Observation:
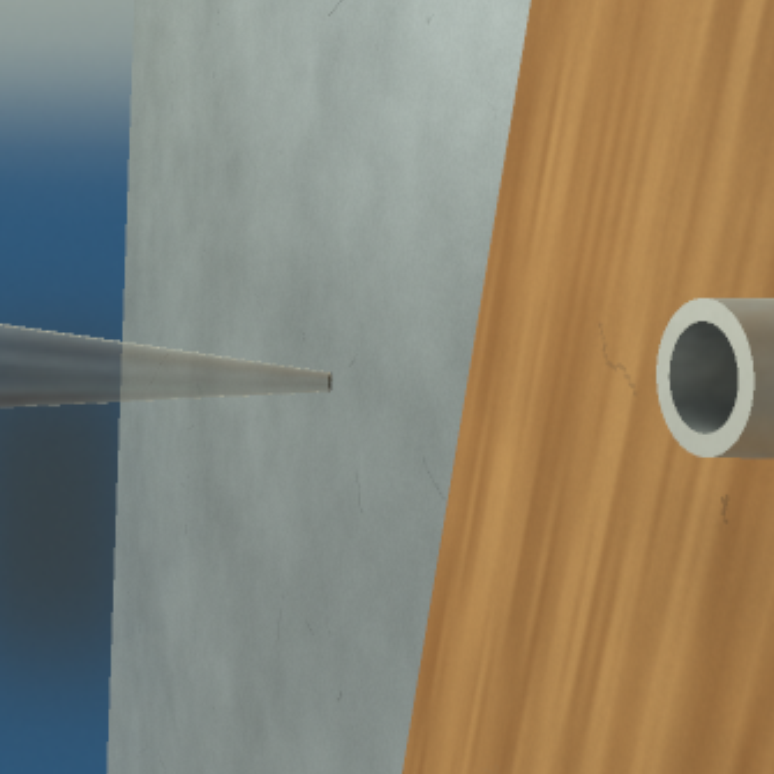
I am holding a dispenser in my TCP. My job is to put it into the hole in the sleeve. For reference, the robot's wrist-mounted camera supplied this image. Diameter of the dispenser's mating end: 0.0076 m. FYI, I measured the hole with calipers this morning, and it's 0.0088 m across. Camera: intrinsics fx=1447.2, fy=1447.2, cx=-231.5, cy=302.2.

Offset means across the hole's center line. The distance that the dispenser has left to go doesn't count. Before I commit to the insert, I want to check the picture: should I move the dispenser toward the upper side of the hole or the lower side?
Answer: Move it toward the upper side in the picture.
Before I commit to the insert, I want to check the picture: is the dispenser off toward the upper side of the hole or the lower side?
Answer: It's off toward the lower side in the picture.
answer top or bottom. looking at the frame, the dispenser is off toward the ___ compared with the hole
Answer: bottom
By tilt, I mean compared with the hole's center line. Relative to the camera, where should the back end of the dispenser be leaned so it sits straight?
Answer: Toward the camera
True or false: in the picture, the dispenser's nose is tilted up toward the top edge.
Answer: False
